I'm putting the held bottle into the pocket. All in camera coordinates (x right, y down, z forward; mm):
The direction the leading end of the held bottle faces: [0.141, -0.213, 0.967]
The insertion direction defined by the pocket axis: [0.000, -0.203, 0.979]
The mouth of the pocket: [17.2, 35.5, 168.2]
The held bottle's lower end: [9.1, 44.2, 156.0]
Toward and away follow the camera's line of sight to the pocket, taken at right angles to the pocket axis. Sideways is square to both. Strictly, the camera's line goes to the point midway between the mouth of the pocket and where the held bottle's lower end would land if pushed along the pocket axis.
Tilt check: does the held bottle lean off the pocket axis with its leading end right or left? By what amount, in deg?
Right, 8°
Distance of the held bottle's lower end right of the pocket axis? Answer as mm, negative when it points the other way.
-9.1
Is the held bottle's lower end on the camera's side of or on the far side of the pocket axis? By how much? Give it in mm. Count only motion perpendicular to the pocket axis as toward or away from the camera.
Far side, 4.5 mm
